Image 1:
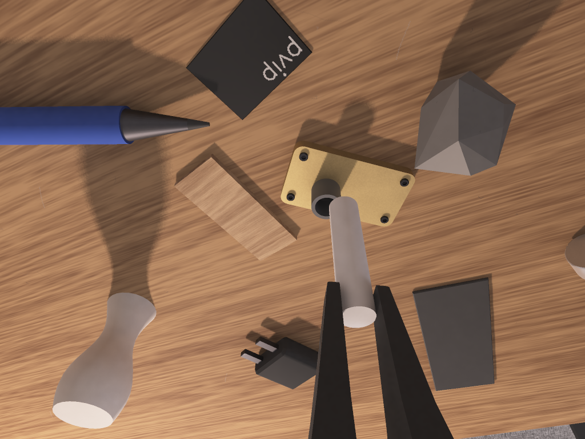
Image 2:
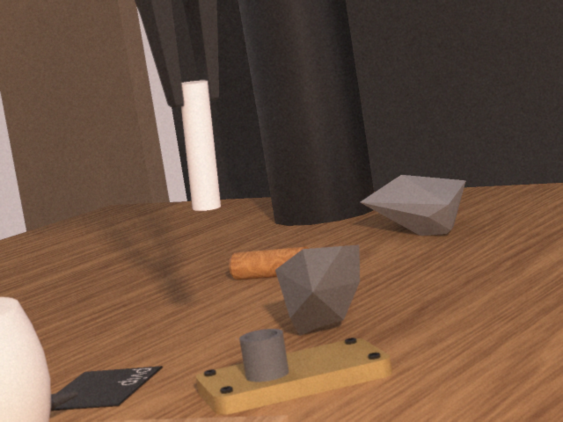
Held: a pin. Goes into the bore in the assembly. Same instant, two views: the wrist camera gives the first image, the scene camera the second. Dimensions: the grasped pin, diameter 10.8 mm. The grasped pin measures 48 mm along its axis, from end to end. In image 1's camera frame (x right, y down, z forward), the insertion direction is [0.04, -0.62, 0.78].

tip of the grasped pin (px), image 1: (343, 207)
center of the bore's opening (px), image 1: (326, 207)
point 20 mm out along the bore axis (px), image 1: (327, 232)
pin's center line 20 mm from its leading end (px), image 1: (348, 246)
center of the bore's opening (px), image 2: (261, 335)
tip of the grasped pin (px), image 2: (206, 207)
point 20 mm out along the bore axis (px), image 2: (252, 281)
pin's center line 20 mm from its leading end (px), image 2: (201, 155)
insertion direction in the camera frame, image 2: [0.15, 0.98, 0.15]
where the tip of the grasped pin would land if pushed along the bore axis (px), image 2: (225, 321)
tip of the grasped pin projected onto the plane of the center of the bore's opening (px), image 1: (337, 149)
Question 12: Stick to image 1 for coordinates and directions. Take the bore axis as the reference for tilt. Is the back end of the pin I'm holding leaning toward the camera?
No.
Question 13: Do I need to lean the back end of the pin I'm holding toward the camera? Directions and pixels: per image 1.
Yes.
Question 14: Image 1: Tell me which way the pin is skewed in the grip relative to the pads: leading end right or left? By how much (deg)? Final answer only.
2° left
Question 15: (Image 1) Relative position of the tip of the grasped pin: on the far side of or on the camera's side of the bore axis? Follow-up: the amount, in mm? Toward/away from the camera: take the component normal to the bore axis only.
32.8 mm to the camera's side
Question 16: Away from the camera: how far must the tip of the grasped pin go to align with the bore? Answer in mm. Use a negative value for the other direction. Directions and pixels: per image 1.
32.8
